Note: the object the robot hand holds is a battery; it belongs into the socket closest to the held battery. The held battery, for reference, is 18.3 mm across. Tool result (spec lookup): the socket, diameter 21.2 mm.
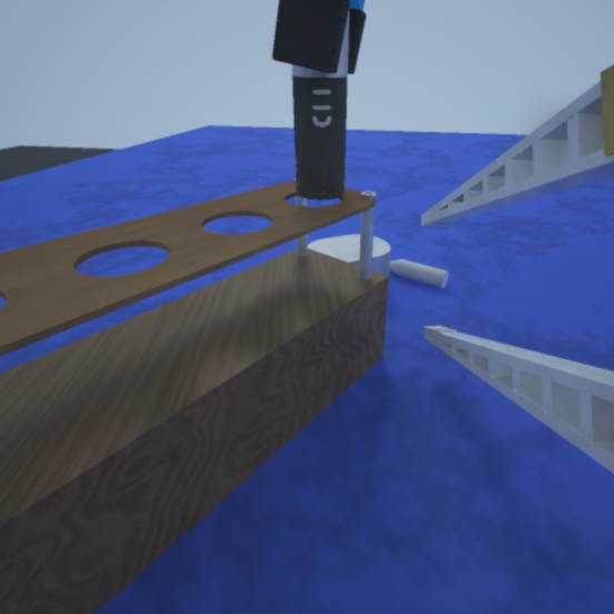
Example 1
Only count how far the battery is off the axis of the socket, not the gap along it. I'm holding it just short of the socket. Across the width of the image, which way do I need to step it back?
To the left.
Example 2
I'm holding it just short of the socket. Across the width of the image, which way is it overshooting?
To the right.
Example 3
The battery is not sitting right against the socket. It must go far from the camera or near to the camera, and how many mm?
Near to the camera, by 5.0 mm.
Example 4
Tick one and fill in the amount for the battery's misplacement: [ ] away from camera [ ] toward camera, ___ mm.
Away from camera, 5.0 mm
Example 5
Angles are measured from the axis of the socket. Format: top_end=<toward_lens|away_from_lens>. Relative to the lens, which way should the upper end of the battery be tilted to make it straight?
top_end=away_from_lens
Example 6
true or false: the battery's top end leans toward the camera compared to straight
true
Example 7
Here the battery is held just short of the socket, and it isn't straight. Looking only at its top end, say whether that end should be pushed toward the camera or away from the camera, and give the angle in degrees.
Away from the camera, 4°
